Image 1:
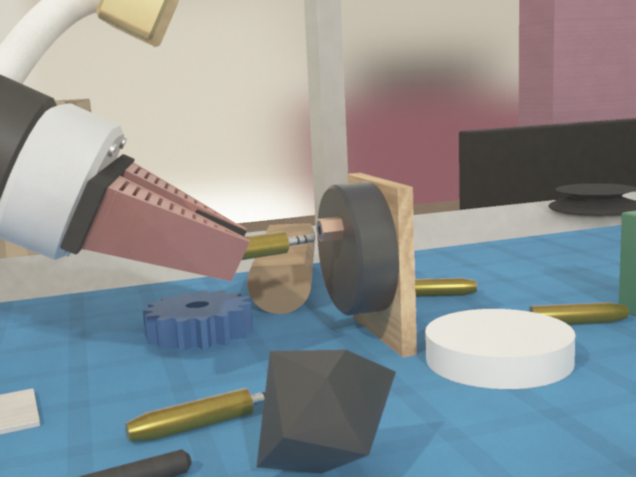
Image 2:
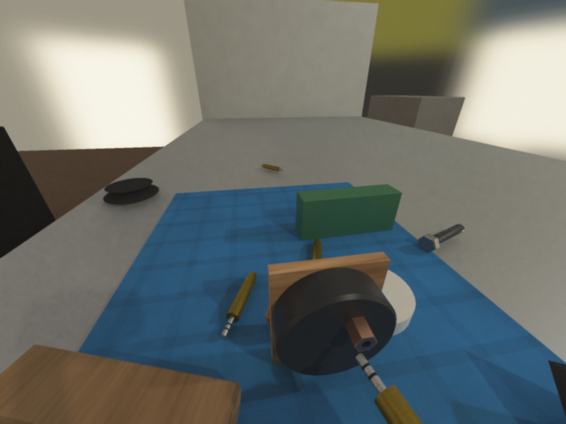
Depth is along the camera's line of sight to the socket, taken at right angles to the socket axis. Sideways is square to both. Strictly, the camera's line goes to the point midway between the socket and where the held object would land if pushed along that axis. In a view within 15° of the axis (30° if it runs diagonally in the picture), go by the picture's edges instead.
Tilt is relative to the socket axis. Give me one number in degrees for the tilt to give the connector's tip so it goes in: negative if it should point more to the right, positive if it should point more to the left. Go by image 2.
-12°

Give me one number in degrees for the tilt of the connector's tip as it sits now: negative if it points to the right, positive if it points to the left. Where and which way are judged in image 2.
+12°

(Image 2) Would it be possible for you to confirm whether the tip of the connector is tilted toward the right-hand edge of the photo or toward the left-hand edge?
It is tilted toward the left-hand edge.

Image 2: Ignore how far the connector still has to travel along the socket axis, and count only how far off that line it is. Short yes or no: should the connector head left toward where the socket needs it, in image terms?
No

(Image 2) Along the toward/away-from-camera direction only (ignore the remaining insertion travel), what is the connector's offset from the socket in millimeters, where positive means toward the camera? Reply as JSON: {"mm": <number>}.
{"mm": -2}

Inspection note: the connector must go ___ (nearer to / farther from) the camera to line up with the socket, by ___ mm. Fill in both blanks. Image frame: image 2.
Nearer to, 2 mm

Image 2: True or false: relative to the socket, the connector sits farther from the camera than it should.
True
